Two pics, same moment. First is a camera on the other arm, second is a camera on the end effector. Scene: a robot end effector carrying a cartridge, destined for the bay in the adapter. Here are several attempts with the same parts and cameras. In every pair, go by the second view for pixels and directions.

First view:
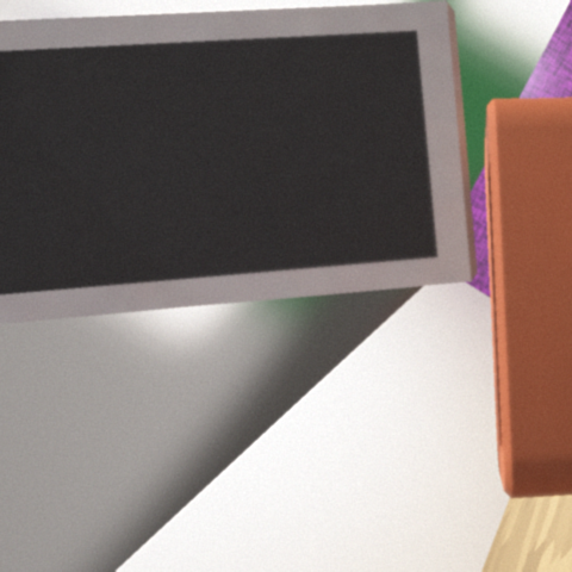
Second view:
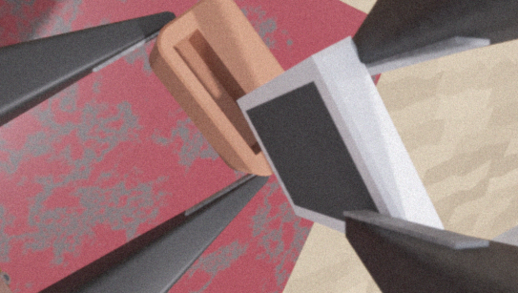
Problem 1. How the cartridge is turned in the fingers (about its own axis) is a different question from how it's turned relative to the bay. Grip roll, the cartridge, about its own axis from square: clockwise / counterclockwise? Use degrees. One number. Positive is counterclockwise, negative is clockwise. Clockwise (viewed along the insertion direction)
27.7
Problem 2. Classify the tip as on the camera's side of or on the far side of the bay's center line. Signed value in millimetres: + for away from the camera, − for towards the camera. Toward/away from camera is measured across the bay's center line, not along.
10.7
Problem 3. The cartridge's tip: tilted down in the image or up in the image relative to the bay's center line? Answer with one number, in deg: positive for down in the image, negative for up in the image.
1.8
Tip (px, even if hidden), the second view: (276, 152)
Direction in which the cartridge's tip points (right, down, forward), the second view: [-0.25, 0.01, 0.97]
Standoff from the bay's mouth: 3.0 mm

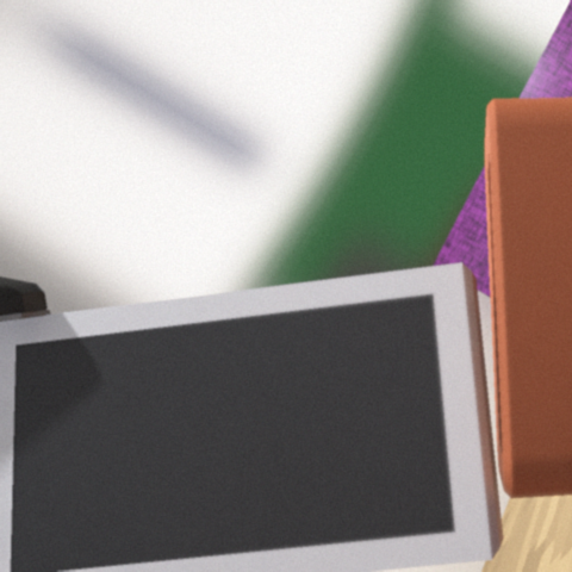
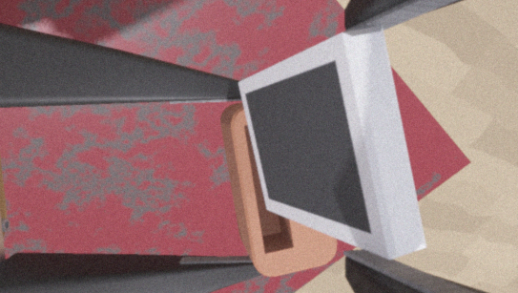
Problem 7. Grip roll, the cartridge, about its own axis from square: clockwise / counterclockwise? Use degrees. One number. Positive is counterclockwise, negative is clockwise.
13.0
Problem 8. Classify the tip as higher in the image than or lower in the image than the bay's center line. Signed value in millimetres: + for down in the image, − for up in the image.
-12.8
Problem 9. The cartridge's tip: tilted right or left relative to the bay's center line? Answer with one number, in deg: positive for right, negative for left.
-6.5
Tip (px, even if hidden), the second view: (263, 143)
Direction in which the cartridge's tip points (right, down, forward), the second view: [-0.31, -0.01, 0.95]
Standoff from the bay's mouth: 1.5 mm
